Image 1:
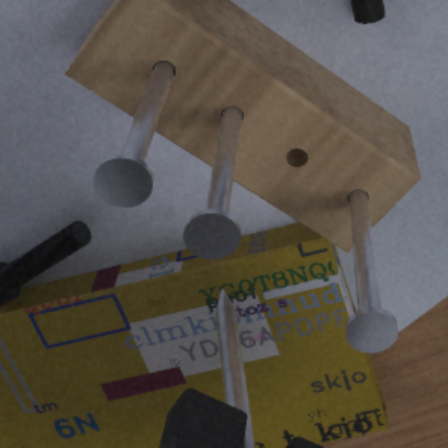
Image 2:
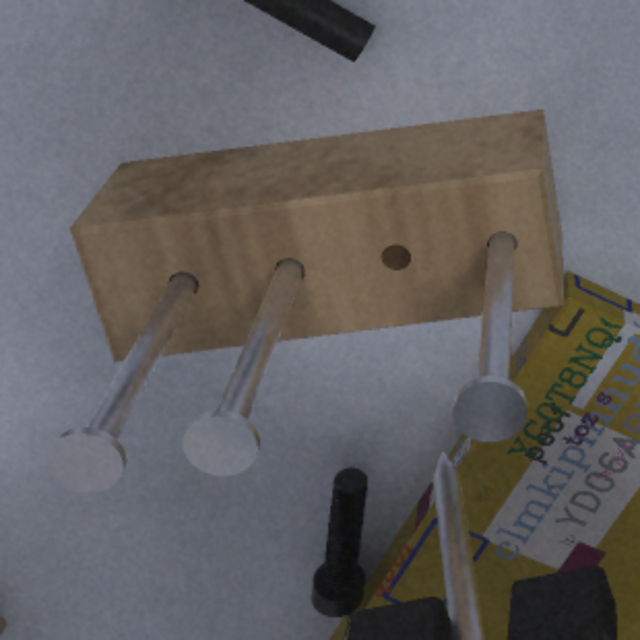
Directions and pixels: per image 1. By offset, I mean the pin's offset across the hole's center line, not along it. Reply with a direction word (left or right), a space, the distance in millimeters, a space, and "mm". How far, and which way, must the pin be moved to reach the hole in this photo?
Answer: right 12.1 mm
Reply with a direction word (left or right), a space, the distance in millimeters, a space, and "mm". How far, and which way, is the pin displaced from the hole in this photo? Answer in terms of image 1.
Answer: left 12.1 mm
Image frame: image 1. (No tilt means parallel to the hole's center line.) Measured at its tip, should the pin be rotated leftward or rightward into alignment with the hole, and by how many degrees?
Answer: Rightward, 11°
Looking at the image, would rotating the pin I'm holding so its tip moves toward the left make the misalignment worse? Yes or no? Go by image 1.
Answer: Yes
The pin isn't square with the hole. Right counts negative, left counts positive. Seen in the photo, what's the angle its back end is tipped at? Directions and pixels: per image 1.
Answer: -11°
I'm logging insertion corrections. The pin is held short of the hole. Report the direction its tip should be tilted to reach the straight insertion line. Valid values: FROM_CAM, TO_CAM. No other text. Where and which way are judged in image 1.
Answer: FROM_CAM
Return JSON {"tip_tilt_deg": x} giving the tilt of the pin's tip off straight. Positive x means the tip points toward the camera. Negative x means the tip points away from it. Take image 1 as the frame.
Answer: {"tip_tilt_deg": 3}
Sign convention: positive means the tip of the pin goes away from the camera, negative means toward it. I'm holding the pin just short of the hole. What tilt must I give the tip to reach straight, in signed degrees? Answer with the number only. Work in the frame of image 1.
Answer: 3
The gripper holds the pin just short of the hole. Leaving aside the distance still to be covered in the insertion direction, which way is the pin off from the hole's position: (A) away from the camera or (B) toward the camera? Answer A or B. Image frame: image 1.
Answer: A
